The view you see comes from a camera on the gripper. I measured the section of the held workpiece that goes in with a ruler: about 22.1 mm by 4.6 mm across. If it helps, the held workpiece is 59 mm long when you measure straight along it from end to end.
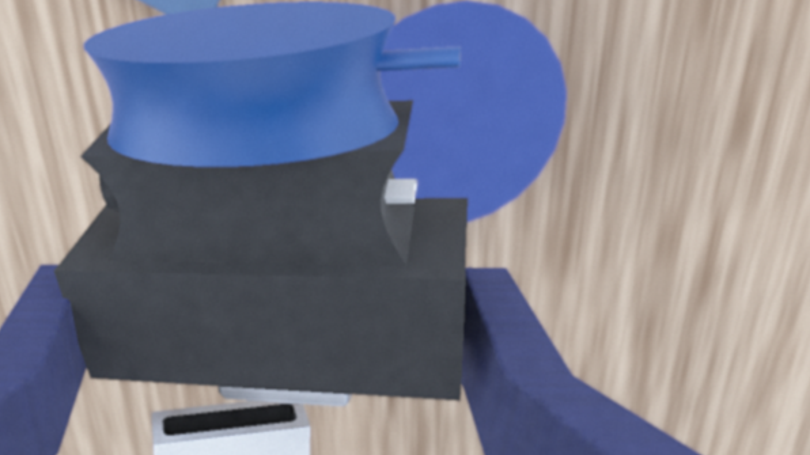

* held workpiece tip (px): (285, 393)
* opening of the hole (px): (229, 419)
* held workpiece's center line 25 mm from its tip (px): (267, 265)
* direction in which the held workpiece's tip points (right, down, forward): [0.12, 0.80, 0.59]
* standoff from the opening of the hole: 5.5 mm
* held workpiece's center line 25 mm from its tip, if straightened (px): (287, 260)
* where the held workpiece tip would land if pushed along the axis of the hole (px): (285, 419)
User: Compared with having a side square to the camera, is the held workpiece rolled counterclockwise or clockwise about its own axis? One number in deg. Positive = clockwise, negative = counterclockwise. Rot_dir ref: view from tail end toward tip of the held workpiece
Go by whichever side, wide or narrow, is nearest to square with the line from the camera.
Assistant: 17
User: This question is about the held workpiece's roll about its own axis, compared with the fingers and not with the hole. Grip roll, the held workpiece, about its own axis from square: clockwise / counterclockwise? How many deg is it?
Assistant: 12 degrees clockwise
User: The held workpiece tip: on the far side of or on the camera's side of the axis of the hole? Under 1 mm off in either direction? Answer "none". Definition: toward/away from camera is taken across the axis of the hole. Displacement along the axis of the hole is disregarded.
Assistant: none
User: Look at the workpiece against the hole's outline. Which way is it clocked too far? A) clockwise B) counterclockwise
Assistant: A
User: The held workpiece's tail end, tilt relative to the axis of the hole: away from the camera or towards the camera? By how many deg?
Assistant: 3 degrees towards
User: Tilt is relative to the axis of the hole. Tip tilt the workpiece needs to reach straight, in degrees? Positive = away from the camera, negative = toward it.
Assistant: -3°
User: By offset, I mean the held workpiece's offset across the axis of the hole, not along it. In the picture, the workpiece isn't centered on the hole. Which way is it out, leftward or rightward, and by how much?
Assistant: Rightward, 9.3 mm
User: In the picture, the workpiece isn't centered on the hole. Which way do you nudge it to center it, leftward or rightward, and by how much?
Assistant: Leftward, 9.3 mm
